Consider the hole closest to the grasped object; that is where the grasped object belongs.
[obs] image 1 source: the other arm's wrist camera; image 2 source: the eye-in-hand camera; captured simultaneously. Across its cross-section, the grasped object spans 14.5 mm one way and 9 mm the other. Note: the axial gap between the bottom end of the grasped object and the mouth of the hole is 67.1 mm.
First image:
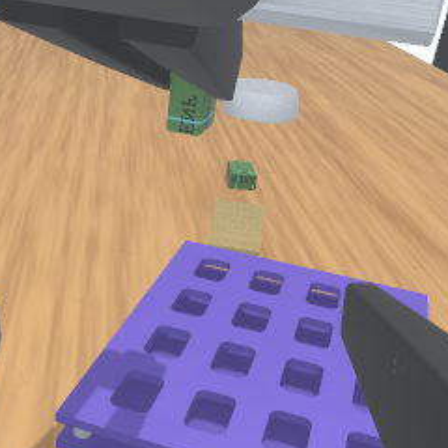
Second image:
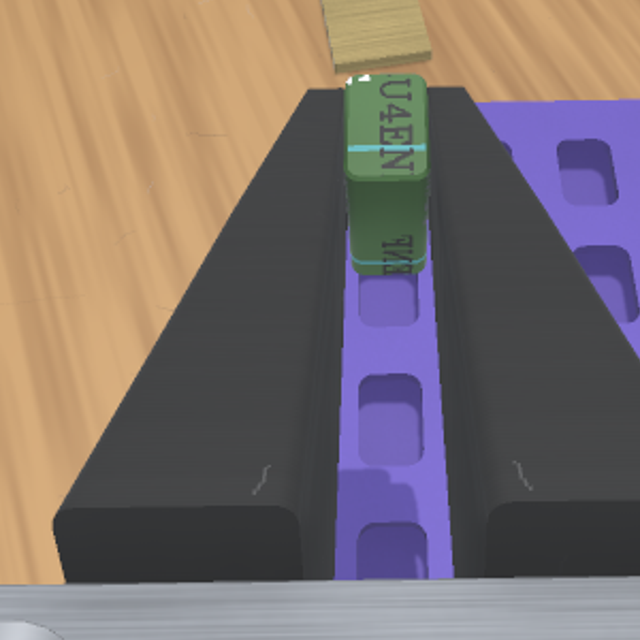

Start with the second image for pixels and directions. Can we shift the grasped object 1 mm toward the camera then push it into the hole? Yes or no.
No. That move goes the wrong way. Move the grasped object 1 mm away from the camera. Then slide it straight in.

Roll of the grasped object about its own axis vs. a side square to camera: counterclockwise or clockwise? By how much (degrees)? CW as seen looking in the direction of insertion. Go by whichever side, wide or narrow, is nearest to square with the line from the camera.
0.1° counterclockwise
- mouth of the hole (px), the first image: (167, 341)
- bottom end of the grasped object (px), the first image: (190, 126)
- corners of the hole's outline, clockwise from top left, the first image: (159, 323), (193, 332), (177, 361), (140, 351)
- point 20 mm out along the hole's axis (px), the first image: (173, 286)
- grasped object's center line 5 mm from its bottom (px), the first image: (192, 106)
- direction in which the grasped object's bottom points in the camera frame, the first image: [-0.09, 0.83, 0.55]
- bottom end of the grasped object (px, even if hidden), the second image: (388, 224)
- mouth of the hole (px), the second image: (390, 418)
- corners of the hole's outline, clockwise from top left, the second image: (358, 374), (421, 373), (424, 465), (357, 466)
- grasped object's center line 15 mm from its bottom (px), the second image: (386, 153)
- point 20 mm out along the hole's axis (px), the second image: (389, 372)
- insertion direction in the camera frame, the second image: [0.01, 0.59, 0.81]
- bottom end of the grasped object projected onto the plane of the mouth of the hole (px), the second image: (391, 424)
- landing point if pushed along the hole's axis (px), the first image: (167, 343)
